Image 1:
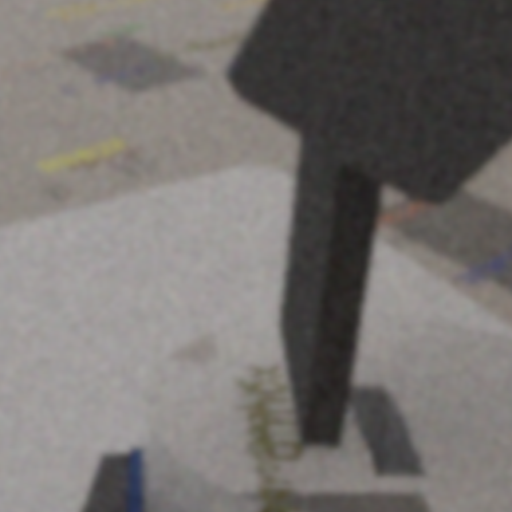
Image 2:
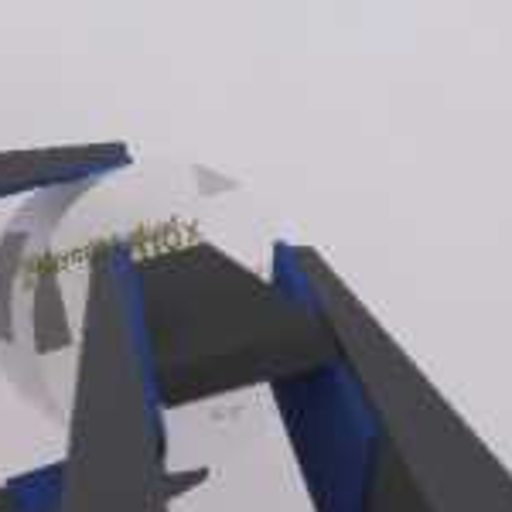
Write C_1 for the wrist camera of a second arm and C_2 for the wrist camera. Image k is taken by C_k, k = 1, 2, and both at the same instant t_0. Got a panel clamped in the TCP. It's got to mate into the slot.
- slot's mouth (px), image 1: (382, 425)
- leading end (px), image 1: (307, 383)
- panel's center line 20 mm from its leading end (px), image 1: (331, 206)
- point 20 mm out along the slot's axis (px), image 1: (393, 217)
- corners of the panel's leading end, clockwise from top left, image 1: (278, 326), (313, 326), (341, 449), (299, 449)
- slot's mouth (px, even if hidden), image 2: (141, 315)
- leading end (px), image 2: (156, 267)
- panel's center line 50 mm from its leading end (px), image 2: (230, 348)
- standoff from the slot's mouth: 2.7 mm
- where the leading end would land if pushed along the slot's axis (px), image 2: (149, 266)
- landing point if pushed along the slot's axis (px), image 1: (306, 409)
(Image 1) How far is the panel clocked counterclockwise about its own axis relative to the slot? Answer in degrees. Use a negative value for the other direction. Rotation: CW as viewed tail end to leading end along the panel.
+1
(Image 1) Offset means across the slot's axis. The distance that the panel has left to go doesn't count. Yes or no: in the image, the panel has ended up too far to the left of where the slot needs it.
Yes
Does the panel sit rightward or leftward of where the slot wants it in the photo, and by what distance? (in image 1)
Leftward, 7.1 mm
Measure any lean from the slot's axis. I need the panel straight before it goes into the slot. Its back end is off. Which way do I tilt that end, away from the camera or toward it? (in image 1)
Away from the camera.
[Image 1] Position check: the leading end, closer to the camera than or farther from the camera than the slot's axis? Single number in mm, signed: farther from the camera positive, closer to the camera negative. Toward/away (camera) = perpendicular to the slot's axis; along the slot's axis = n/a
+2.0
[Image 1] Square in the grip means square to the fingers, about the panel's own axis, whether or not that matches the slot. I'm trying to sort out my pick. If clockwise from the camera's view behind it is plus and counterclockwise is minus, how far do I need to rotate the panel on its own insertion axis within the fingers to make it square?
14°
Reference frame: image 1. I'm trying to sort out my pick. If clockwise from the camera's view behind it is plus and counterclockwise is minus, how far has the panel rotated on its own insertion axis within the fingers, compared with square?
-14°
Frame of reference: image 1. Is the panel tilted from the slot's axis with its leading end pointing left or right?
left
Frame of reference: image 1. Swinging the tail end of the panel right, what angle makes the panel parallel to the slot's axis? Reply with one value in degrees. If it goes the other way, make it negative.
-5
